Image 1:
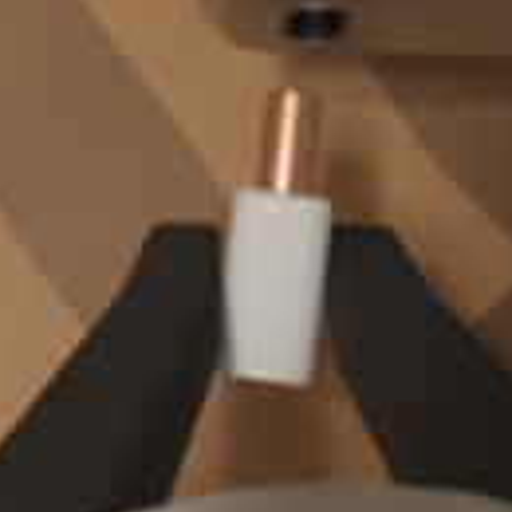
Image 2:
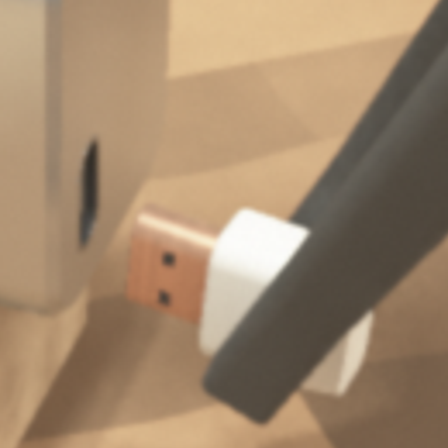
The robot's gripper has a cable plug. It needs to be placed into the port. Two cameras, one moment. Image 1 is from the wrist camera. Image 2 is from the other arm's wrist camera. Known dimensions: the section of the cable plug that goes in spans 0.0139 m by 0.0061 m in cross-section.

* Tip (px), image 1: [293, 99]
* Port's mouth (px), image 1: [315, 24]
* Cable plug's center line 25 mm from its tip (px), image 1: [267, 332]
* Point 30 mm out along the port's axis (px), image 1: [320, 307]
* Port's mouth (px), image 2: [88, 194]
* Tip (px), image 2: [138, 251]
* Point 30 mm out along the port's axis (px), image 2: [323, 245]
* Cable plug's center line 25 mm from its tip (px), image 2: [325, 318]
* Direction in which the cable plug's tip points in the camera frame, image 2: [-0.91, -0.33, 0.25]
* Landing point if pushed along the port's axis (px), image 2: [81, 238]
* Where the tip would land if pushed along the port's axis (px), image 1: [292, 35]
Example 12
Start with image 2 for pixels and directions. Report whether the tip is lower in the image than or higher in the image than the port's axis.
Lower
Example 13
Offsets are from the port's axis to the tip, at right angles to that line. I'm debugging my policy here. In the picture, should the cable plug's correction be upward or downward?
Upward
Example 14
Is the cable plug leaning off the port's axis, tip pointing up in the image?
Yes
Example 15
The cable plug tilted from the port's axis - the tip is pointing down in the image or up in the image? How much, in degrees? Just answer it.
Up, 6.9°
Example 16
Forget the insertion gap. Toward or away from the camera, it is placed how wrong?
Too far away from the camera
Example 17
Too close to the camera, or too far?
Too far.
